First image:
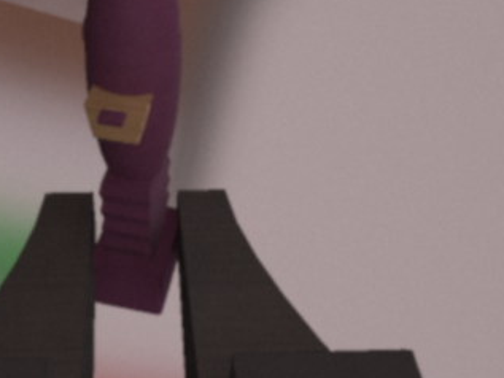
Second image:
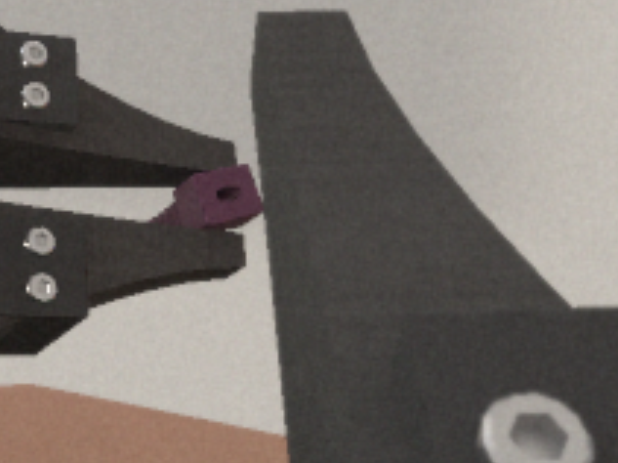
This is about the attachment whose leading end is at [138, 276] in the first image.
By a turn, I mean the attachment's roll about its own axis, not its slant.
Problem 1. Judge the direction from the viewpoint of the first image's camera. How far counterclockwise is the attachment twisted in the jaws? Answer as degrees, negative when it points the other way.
-16
